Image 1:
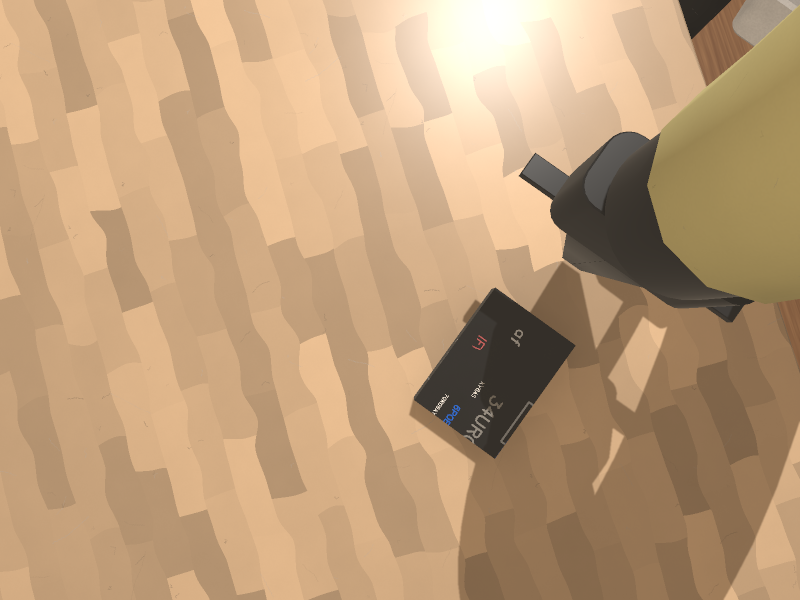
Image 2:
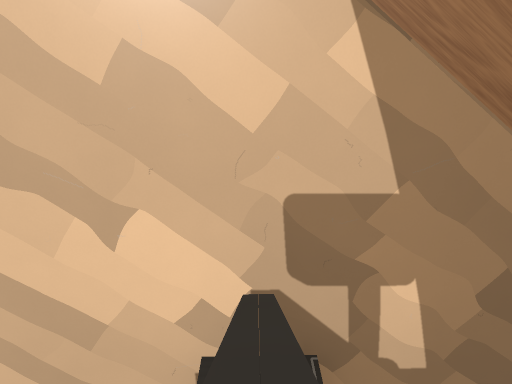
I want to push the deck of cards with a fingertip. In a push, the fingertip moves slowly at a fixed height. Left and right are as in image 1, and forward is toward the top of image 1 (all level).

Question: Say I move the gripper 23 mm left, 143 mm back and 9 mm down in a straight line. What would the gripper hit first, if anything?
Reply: The deck of cards
